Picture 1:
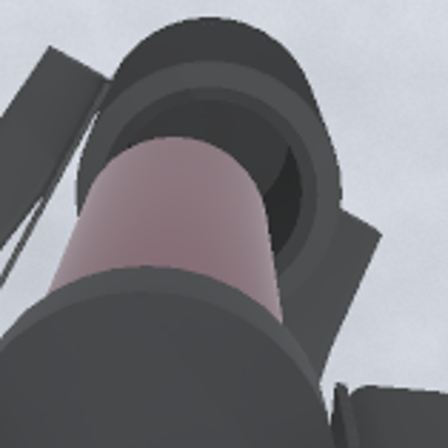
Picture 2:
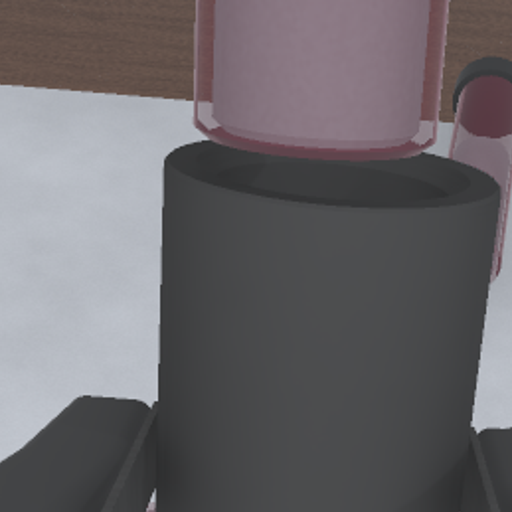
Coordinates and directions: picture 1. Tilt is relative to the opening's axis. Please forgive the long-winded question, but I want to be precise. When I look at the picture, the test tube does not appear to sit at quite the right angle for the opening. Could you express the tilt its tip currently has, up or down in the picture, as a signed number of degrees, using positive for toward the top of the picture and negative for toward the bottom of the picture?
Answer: -2°
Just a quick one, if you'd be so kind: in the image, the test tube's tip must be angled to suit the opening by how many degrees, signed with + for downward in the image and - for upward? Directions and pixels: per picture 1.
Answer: -2°
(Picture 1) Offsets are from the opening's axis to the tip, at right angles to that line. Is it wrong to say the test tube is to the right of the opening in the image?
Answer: Yes
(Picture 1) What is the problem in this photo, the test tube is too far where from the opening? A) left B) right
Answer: A
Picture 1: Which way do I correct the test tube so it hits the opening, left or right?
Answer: right
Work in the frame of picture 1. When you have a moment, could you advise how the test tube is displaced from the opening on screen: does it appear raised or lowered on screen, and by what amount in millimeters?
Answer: Lowered, 3.7 mm
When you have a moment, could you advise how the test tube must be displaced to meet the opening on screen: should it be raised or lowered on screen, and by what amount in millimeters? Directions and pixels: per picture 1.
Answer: Raised, 3.7 mm
